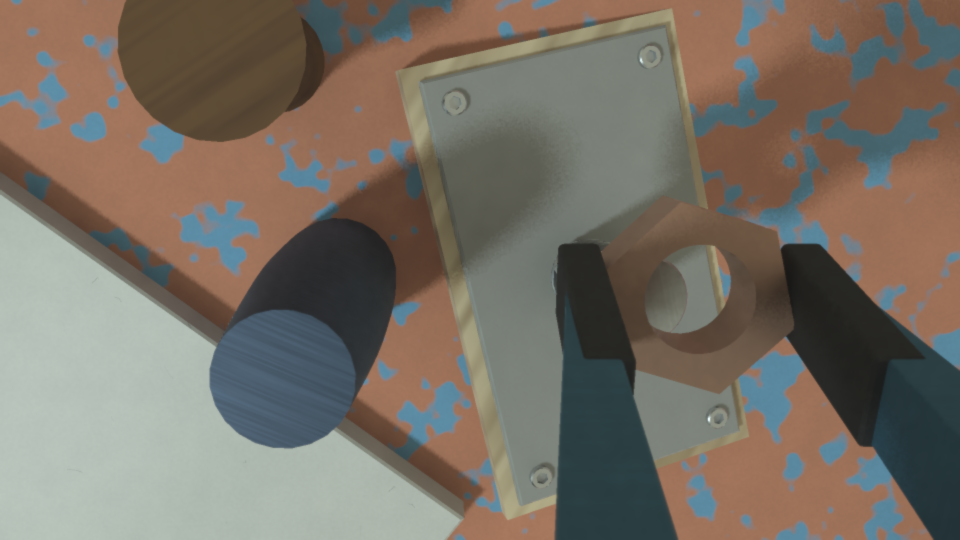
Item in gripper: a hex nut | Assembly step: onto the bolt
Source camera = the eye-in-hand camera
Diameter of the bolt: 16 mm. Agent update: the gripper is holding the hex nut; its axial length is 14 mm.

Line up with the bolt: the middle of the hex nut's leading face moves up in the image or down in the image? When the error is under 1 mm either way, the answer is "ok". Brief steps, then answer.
Leading end at x=680, y=283, bolt at x=648, y=300
Gap along the axis ≈ 11.2 mm
Pushed straight on, it lands at x=650, y=274
Its miss has a component of 24.9 px up in the image
Scale that way ≈ 5.74 px/mm
Offset = 24.9 / 5.74 = 4.3 mm
=> Down
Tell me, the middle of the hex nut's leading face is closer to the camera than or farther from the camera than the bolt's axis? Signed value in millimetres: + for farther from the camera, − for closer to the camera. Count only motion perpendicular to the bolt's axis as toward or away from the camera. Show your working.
Leading end at x=680, y=283, bolt at x=648, y=300
Gap along the axis ≈ 11.2 mm
Pushed straight on, it lands at x=650, y=274
Its miss has a component of 7.7 px closer to the camera
Scale that way ≈ 5.19 px/mm
Offset = 7.7 / 5.19 = 1.5 mm
=> -1.5
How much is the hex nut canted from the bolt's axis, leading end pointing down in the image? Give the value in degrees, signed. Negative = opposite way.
-6
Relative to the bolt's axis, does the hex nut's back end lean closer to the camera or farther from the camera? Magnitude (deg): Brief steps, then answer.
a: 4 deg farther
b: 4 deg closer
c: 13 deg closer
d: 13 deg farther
Leading end at x=680, y=283
10 mm back along its center line: x=694, y=295
If it were straight, that would be at x=710, y=294
The difference has a component of 13.7 px closer to the camera
At about 5.87 px/mm, that's 13.7 / 5.87 = 2.3 mm
Its back end leans asin(2.3 / 10) = 13° that way, so its leading end points farther from the camera
=> c
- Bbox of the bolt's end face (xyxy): [610, 259, 686, 340]
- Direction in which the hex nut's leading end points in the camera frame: [0.00, -0.16, 0.99]
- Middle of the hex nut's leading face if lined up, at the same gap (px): x=678, y=311
